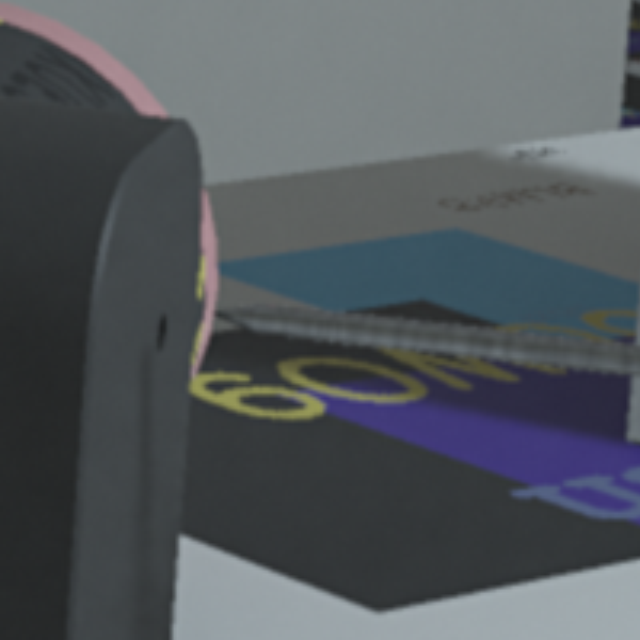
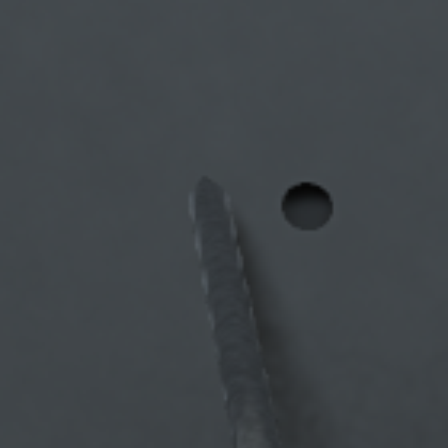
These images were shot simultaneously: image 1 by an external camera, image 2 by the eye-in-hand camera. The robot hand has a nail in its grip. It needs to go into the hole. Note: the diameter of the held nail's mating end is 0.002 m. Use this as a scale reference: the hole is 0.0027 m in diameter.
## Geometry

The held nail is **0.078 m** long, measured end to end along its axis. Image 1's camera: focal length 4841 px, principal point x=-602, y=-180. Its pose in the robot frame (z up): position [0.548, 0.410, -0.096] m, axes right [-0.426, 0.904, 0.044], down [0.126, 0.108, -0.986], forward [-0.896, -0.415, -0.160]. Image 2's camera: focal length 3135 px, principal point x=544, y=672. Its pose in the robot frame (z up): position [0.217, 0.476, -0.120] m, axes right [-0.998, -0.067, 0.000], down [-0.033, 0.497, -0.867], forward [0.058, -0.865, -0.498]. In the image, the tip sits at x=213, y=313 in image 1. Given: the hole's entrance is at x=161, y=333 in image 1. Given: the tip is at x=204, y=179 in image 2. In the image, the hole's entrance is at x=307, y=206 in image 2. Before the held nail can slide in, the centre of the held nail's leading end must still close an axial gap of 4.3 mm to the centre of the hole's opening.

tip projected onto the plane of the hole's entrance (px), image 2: x=212, y=149
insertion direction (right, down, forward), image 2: [0.00, -0.50, 0.87]

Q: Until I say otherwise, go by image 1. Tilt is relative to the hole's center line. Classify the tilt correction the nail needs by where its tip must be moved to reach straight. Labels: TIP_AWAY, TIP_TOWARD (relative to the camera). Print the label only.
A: TIP_AWAY

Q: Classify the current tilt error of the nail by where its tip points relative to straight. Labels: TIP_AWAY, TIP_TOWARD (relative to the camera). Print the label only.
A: TIP_TOWARD

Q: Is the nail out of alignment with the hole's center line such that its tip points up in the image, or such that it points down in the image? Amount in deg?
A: down, 1°

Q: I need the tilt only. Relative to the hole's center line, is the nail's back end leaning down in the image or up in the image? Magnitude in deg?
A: up, 1°
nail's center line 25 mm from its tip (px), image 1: x=602, y=356

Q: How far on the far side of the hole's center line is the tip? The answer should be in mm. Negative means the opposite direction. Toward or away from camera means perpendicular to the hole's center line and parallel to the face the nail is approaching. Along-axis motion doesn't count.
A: -5.4

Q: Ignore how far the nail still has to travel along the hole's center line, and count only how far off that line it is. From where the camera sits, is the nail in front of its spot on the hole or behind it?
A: in front
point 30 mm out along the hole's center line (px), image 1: x=617, y=397
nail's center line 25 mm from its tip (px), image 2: x=247, y=395
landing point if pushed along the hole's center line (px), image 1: x=149, y=304

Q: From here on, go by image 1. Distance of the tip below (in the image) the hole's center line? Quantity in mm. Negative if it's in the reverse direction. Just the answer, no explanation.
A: -1.8

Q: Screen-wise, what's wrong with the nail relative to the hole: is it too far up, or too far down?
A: It's too far up on the screen.

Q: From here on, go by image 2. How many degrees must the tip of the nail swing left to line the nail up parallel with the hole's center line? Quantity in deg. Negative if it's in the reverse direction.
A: -9
